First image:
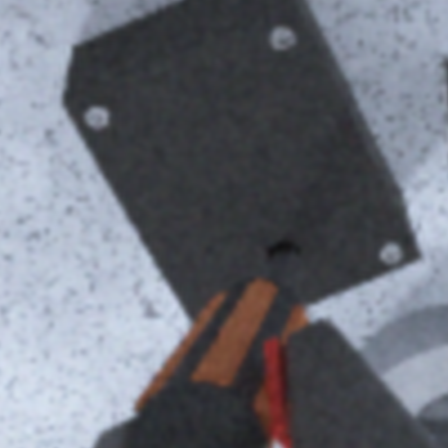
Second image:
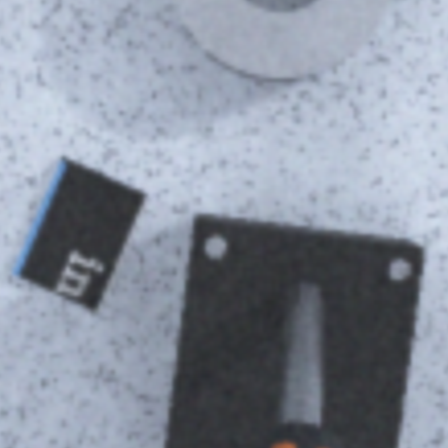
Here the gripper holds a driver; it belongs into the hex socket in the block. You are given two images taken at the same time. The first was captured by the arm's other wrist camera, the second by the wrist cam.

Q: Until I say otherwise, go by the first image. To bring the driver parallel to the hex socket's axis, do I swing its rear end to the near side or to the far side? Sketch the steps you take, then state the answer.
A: If it were straight, the driver would be seen about 34° from end-on
It's seen about 11° from end-on
Its rear end leans 34 - 11 = 23° to the near side, so its tip points to the far side
So: Far side
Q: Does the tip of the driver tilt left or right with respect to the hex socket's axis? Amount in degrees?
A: Right, 6 degrees
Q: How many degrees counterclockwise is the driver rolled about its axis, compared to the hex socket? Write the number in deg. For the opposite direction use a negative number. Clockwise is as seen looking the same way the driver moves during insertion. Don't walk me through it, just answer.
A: -11
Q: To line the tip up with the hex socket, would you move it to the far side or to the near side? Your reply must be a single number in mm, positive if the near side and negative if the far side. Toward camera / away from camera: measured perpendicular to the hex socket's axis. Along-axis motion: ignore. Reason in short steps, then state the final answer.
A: Tip at [288, 266], hex socket at [283, 255]
Gap along the axis ≈ 2.0 mm
Pushed straight in, it lands at [287, 261]
Its miss has a component of 6.1 px to the far side
Scale that way ≈ 3.81 px/mm
Offset = 6.1 / 3.81 = 1.6 mm
So: 1.6
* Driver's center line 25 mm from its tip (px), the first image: [277, 288]
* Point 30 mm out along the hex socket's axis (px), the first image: [294, 336]
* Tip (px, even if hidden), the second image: [304, 295]
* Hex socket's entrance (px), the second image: [303, 301]
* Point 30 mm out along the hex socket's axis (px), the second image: [312, 320]
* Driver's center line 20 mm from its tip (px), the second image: [302, 345]
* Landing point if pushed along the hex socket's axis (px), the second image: [304, 294]
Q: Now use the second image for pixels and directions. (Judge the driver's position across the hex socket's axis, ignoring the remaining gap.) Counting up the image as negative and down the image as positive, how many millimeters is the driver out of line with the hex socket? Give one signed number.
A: -1.7 mm
